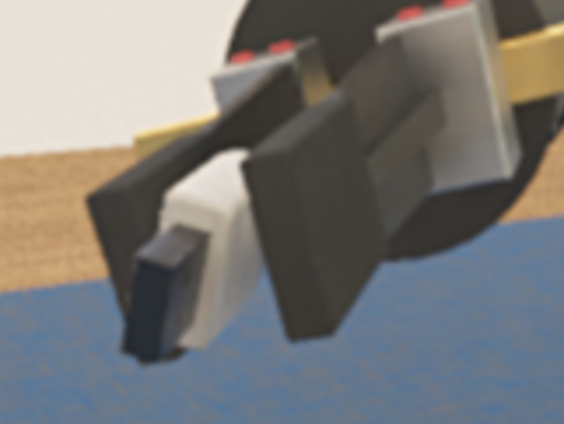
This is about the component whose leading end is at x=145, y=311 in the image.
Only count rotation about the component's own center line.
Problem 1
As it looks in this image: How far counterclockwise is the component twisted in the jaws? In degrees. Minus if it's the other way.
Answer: -28
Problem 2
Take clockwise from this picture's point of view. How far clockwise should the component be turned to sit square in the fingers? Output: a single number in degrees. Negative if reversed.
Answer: -28
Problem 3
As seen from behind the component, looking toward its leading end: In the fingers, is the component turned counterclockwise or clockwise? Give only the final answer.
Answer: counterclockwise
